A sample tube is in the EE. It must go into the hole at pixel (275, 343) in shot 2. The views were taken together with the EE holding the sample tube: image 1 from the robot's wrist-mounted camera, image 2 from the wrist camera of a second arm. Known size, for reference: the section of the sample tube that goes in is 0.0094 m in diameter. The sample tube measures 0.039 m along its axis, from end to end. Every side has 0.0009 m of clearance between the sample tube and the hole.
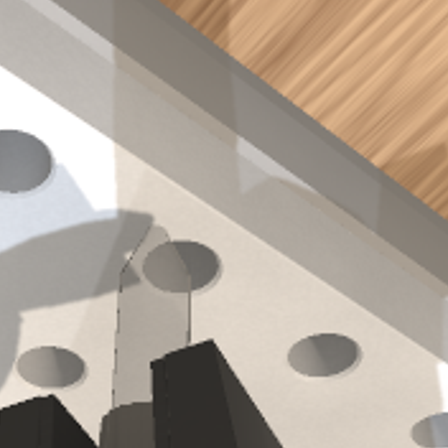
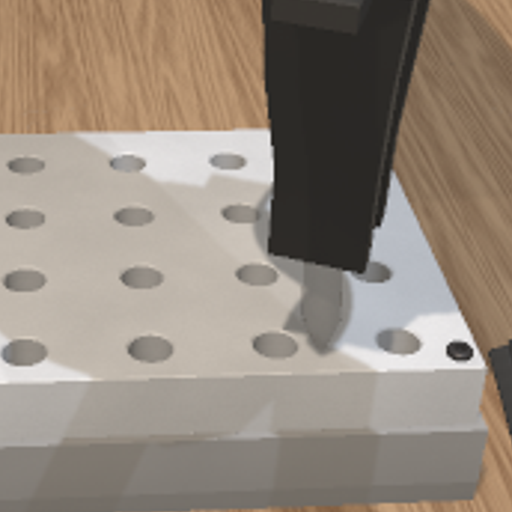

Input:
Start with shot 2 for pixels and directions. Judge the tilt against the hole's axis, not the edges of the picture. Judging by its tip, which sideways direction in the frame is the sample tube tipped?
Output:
Right
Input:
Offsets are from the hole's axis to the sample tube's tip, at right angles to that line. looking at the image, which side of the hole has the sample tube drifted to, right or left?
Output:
right
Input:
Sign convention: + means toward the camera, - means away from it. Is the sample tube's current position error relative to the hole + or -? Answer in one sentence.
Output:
The error is +.
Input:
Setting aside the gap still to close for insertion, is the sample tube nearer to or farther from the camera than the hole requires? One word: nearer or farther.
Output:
nearer
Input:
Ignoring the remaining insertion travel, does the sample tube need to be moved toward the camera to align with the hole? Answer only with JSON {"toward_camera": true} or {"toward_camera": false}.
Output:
{"toward_camera": false}
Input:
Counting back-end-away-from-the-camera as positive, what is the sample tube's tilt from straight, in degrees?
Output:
7 degrees
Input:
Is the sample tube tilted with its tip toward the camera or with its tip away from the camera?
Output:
It's tilted 7° with its tip toward the camera.
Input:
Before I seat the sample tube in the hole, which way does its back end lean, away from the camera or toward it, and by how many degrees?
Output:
Away from the camera, by 7 degrees.
